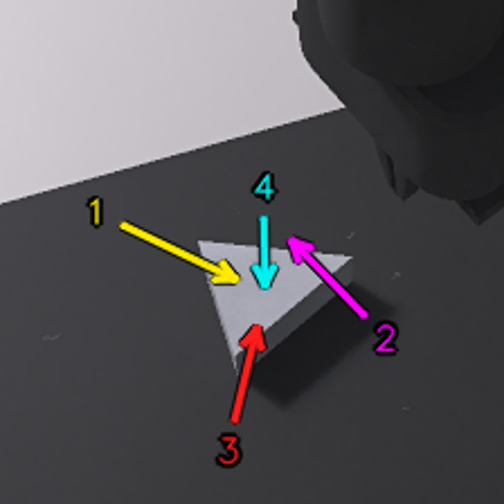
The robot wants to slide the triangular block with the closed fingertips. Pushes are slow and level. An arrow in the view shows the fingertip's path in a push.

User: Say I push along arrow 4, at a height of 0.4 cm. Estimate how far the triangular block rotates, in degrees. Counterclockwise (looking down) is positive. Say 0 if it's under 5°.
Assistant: 0
